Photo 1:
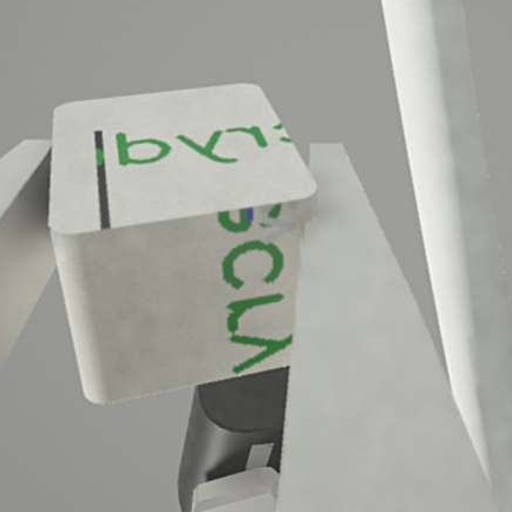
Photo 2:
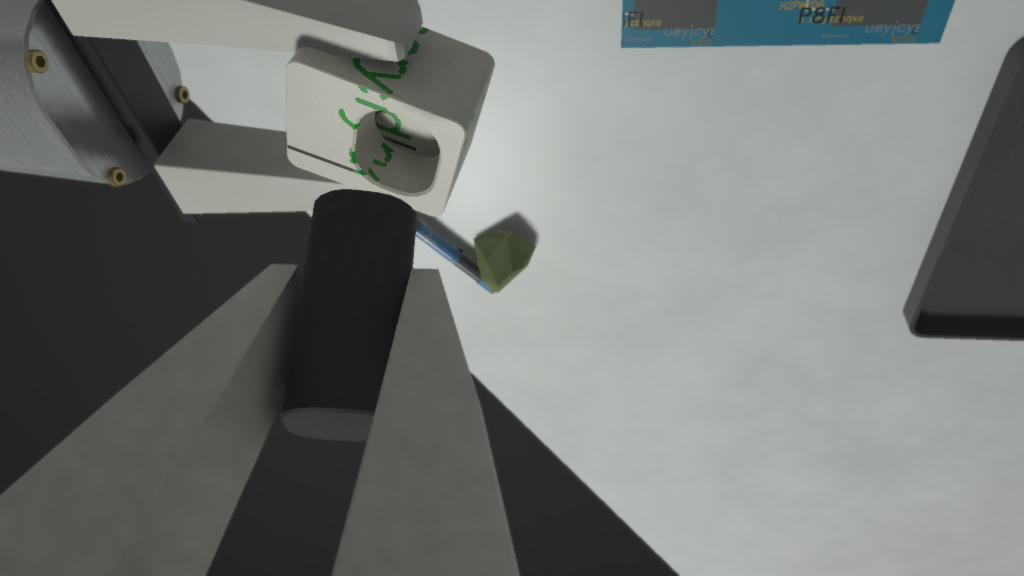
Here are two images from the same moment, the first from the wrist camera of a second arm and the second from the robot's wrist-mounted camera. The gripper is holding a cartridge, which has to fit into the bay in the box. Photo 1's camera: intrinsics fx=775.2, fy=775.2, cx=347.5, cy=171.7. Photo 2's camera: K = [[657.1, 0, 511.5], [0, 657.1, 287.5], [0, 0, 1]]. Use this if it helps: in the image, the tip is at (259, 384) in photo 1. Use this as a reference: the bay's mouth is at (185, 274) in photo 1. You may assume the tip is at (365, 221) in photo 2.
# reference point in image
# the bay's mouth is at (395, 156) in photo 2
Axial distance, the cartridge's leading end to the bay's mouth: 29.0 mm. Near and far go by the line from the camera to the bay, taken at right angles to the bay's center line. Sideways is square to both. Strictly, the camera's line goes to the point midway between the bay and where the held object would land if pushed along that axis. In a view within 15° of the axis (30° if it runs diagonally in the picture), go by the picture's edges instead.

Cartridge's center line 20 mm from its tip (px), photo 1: (243, 441)
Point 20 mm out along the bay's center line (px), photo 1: (196, 369)
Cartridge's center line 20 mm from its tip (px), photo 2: (353, 321)
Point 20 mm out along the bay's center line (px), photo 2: (364, 219)
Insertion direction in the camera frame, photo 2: [0.23, -0.77, 0.59]
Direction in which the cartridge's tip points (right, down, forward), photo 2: [0.01, -0.91, 0.41]
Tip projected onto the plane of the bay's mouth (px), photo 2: (414, 123)
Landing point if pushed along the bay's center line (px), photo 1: (250, 253)

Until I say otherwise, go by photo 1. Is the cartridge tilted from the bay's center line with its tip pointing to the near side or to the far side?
Near side

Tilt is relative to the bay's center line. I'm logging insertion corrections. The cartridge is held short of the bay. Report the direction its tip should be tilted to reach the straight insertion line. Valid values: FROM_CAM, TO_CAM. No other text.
FROM_CAM

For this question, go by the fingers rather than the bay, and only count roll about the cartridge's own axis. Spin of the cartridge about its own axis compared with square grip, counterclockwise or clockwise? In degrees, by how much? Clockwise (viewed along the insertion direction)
10 degrees clockwise

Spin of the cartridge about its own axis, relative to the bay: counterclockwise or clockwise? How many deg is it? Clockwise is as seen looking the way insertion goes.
2 degrees counterclockwise

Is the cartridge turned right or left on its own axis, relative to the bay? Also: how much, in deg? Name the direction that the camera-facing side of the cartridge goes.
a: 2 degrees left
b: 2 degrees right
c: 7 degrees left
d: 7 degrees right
a

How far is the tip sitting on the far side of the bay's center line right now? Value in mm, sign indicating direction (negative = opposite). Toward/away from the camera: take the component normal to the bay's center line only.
+3.9

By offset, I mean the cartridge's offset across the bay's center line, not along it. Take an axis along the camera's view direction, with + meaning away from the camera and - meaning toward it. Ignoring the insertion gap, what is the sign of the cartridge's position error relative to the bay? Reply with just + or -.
+

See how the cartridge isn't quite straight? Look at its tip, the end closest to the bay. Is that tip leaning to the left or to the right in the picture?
Right

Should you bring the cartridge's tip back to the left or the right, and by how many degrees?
The left, 11°
